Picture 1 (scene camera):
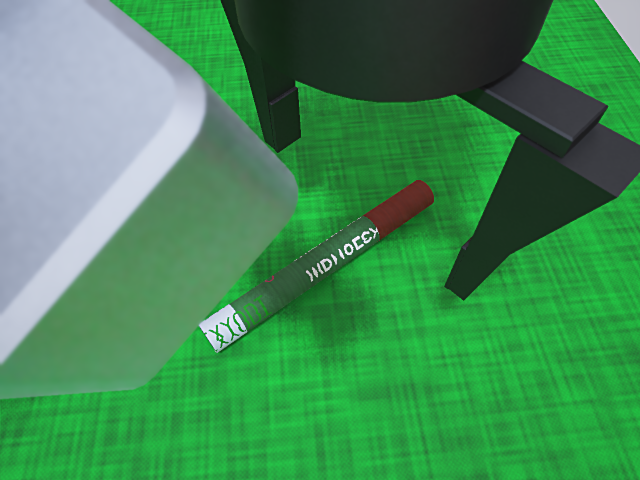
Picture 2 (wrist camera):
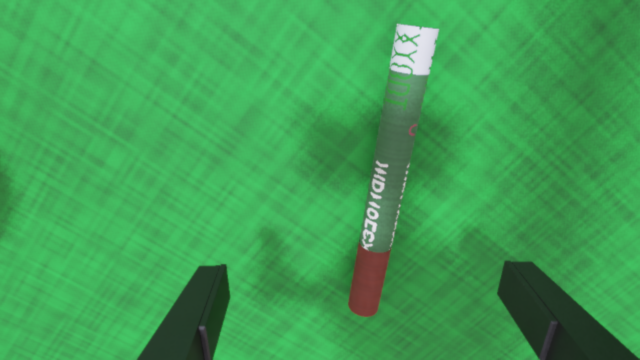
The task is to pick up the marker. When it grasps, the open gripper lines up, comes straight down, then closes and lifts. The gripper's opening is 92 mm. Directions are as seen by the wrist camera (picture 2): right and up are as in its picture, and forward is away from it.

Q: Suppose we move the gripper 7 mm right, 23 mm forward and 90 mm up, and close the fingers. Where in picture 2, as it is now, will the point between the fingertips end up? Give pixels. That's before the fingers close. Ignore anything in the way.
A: (376, 36)

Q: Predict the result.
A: It's held firmly, and lifts cleanly.
